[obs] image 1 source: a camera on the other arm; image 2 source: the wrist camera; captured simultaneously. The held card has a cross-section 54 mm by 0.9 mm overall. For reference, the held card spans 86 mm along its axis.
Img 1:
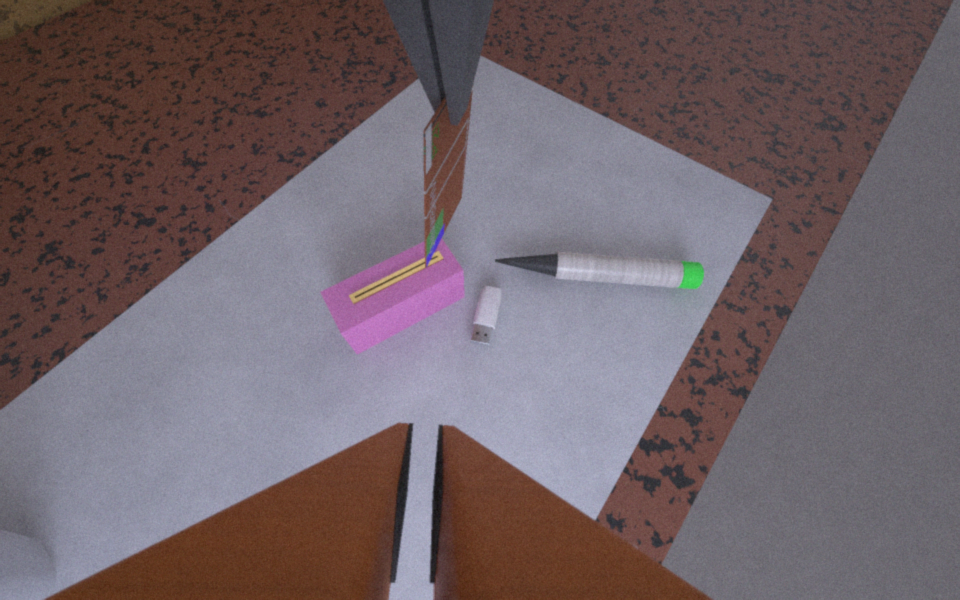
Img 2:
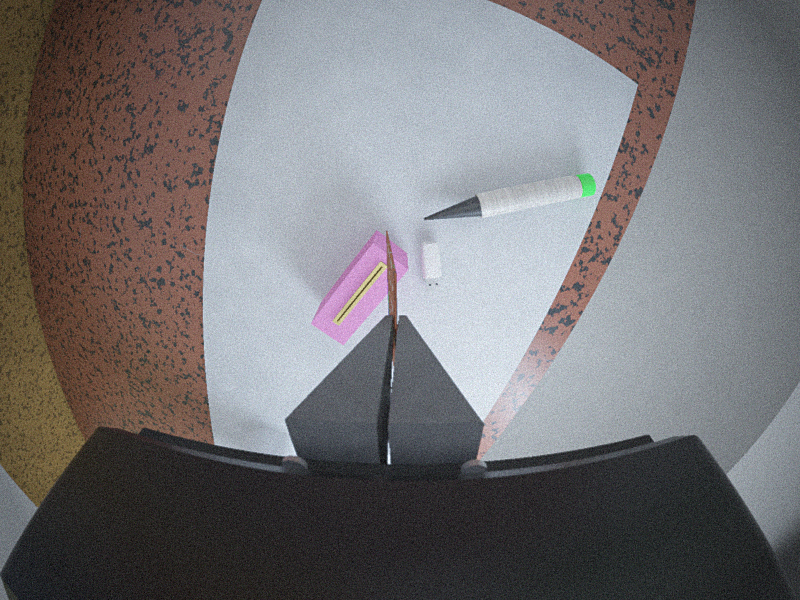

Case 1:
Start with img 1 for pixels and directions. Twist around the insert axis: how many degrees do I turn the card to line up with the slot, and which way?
39°, clockwise
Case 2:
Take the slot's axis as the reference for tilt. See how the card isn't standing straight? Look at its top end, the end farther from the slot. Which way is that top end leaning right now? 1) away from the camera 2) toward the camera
1
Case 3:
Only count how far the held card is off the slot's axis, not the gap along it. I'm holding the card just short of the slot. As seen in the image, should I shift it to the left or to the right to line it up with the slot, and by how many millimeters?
To the left, 31.6 mm
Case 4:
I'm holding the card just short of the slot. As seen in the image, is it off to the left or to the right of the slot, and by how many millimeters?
To the right, 31.6 mm
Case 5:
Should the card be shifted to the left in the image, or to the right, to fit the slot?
It should be shifted to the left.
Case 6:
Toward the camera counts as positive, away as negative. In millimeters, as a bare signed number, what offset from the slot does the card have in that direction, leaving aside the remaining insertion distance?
-8.6
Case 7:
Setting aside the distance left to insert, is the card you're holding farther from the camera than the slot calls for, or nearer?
Farther
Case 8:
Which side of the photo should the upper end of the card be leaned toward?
The left.
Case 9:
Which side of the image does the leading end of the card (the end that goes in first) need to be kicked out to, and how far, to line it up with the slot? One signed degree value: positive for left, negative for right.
-6°
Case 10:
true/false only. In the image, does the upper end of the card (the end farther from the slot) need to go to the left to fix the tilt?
true
